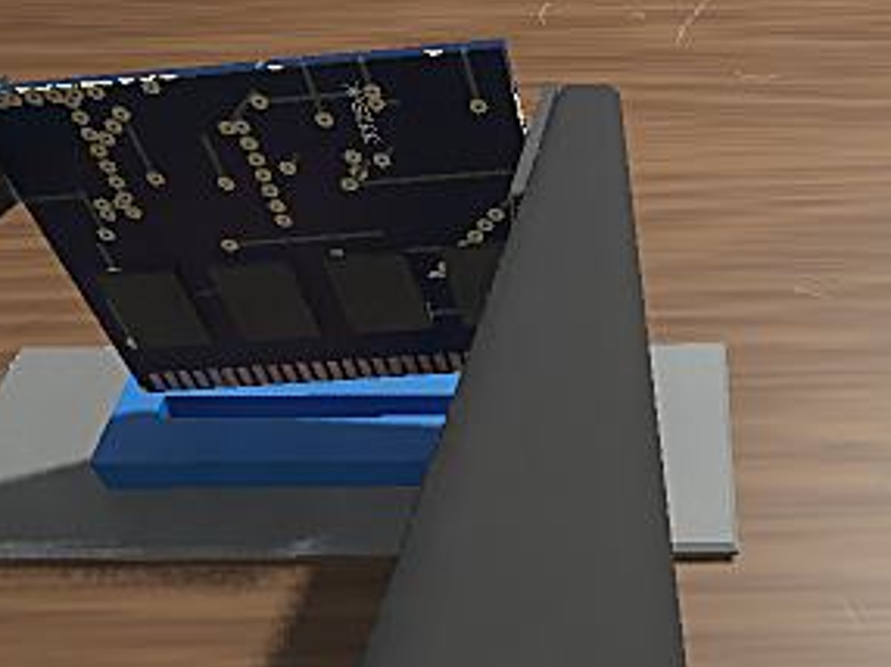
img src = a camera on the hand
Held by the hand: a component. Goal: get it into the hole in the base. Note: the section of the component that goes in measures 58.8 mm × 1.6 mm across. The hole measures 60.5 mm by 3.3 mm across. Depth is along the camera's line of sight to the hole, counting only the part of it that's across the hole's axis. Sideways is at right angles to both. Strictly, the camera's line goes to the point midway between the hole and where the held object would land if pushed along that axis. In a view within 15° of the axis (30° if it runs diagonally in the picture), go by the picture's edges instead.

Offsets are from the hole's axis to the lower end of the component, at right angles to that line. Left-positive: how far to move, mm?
-1.4 mm
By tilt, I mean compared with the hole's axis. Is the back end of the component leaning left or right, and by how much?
Left, 3.5°
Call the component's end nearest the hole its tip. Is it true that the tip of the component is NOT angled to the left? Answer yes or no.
yes
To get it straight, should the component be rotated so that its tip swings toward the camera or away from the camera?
Away from the camera
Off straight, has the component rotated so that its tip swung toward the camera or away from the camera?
Toward the camera
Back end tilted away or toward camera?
away
